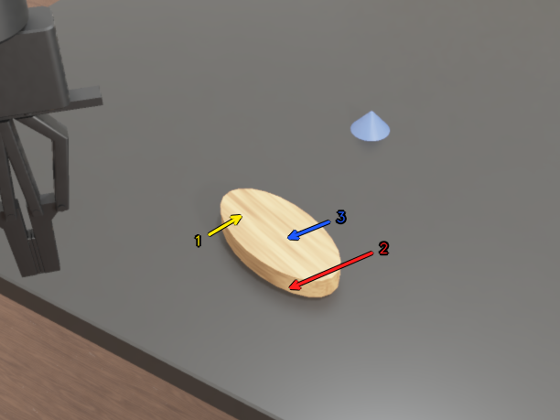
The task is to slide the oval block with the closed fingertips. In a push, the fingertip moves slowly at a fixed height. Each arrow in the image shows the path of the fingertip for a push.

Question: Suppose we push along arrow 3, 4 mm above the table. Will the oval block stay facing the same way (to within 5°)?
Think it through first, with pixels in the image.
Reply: The push goes from [328, 221] to [289, 237].
In the image, it goes mostly left.
The center of mass is at [278, 240].
The push's line passes through the center of mass.
Pushing left, through the center of mass, slides it with almost no turn.
Answer: Yes
